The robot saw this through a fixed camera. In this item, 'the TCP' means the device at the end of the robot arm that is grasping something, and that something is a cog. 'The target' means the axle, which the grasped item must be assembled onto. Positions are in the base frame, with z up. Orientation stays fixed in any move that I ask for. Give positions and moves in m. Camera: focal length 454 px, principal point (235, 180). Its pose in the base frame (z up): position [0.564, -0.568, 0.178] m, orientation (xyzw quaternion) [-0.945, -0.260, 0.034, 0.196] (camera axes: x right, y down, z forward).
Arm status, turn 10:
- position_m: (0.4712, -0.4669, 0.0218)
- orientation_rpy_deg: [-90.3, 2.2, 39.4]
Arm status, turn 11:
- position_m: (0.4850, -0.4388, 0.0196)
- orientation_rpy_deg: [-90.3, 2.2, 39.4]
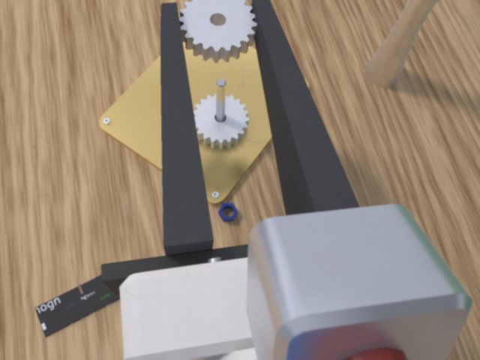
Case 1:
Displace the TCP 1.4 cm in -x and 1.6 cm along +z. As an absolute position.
(0.4710, -0.4388, 0.0356)
